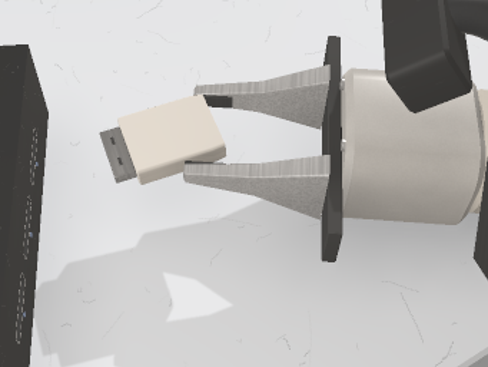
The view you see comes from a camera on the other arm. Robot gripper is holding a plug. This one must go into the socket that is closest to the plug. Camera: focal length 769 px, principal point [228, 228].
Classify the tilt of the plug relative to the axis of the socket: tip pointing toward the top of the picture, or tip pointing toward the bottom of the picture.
Down
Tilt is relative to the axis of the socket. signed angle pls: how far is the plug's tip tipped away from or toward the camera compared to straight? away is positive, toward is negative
-7.8°
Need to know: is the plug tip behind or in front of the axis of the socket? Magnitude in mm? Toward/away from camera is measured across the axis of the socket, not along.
Hard to tell from this view: somewhere between 8.0 mm in front and 5.0 mm behind. A closer look or another angle would help.
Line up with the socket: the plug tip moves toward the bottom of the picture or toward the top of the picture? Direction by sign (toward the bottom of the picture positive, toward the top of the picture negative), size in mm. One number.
-2.6
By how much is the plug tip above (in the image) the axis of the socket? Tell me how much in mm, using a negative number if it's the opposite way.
-2.6
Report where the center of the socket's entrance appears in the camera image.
[33, 156]
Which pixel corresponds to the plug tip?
[107, 157]
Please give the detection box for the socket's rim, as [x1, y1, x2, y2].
[30, 128, 36, 184]
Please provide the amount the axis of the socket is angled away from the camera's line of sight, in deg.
78.1°
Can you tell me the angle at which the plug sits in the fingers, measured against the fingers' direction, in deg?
24.0°
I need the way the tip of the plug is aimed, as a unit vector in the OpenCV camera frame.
[-0.94, 0.31, -0.14]
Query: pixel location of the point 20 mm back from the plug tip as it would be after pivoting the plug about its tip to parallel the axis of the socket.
[153, 154]
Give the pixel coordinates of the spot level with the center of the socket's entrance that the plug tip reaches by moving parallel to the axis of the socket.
[32, 162]
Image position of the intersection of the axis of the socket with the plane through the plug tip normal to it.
[107, 151]
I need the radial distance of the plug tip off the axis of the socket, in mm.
3.8 mm
